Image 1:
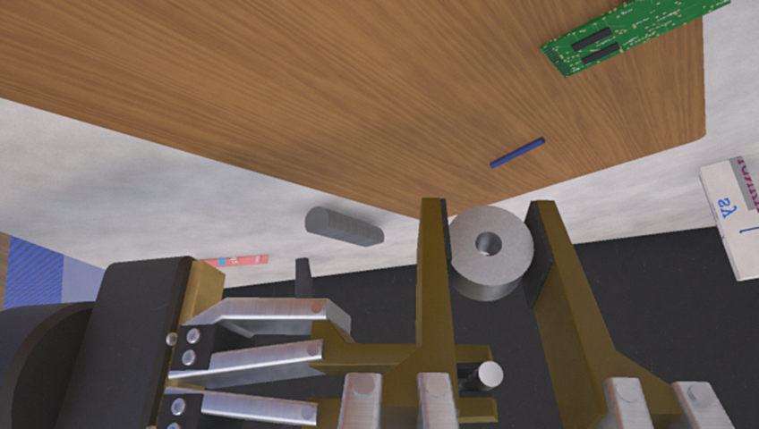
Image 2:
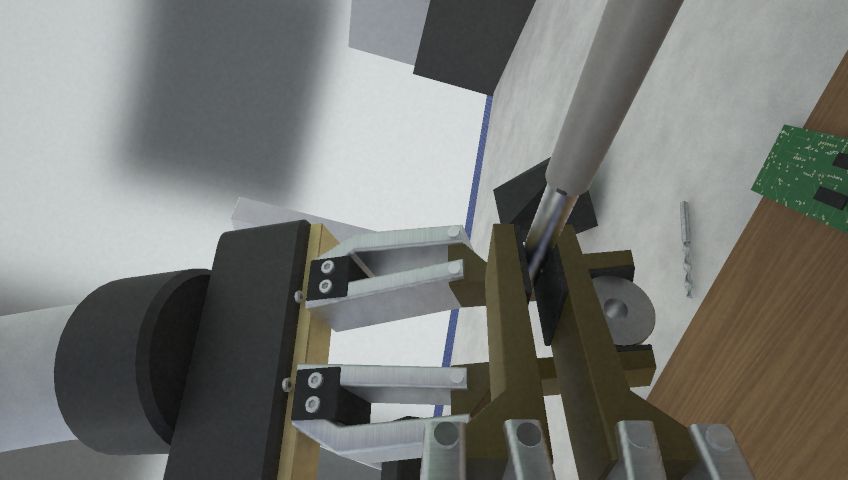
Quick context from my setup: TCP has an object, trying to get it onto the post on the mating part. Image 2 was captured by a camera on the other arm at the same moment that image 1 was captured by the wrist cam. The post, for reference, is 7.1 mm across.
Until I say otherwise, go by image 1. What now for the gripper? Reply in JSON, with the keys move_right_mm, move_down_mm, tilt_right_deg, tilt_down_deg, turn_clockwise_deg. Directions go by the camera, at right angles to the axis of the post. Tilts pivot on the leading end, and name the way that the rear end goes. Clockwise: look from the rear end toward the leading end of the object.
{"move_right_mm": 0.0, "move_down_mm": 33.2, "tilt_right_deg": 4, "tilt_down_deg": 0, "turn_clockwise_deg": 0}
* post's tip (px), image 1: (490, 373)
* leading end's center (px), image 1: (482, 262)
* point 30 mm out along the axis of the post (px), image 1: (517, 353)
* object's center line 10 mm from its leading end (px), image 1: (486, 250)
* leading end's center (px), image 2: (616, 309)
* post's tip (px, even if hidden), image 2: (515, 300)
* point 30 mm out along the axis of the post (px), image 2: (501, 332)
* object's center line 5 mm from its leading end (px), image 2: (611, 315)
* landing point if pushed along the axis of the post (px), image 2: (620, 304)
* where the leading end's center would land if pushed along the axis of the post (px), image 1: (479, 267)
